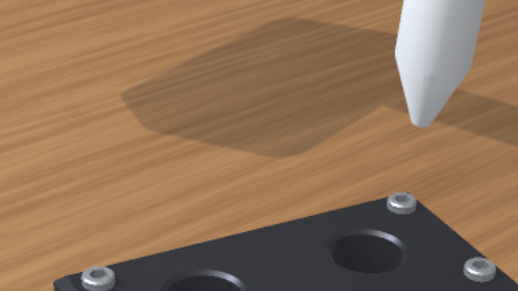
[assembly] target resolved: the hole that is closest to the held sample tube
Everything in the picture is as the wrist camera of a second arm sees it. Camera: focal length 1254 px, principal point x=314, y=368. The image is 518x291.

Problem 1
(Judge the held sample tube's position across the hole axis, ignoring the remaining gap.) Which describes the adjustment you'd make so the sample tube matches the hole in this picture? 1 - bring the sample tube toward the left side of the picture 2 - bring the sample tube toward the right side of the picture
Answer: 1

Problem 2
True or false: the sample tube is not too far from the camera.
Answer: False

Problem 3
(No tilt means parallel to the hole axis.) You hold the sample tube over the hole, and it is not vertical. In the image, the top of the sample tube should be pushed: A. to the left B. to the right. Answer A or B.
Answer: A

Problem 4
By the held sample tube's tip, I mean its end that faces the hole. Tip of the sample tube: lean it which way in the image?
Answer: Right
